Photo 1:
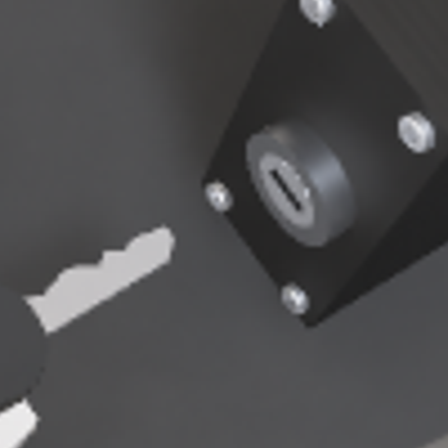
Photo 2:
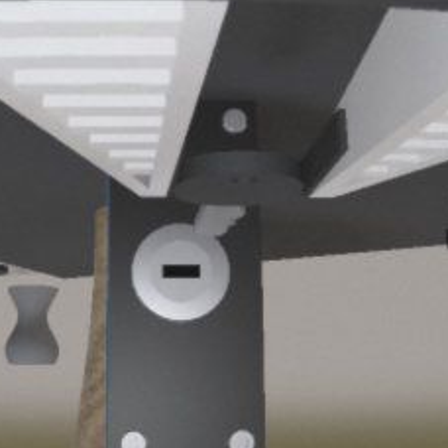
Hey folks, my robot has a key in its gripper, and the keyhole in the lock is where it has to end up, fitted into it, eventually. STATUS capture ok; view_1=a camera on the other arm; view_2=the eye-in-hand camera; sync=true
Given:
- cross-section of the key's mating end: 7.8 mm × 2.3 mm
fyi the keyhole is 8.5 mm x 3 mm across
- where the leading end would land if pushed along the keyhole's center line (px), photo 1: [262, 178]
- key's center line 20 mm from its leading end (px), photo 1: [69, 295]
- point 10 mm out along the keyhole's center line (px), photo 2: [184, 263]
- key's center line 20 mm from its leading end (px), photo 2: [225, 206]
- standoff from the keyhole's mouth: 19.2 mm
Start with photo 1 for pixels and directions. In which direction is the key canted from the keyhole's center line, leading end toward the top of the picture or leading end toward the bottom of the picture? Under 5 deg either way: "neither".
neither
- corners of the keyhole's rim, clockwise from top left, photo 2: [161, 264], [200, 264], [200, 278], [161, 278]
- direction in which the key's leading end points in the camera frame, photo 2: [0.00, 0.18, 0.98]
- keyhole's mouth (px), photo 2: [181, 271]
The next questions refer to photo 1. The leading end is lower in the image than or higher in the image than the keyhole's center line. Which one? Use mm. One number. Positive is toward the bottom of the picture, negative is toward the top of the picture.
-3.9
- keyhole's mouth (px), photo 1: [286, 190]
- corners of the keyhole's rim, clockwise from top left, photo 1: [273, 166], [304, 207], [299, 214], [269, 173]
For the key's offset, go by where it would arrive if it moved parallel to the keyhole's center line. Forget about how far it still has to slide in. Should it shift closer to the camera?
Yes
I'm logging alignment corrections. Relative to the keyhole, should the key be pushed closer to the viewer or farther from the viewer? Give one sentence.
It should be pushed closer to the viewer.
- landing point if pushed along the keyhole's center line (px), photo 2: [203, 248]
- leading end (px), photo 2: [213, 230]
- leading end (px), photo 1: [168, 234]
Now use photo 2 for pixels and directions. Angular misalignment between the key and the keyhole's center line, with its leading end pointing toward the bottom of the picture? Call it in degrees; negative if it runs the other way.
0
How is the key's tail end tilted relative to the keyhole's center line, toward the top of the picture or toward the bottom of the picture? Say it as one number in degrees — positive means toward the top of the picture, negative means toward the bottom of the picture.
0
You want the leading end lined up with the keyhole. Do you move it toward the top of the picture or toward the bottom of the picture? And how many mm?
down, 5.1 mm
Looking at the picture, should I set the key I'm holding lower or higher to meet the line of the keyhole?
lower
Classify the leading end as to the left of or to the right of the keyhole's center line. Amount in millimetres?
right, 5.1 mm
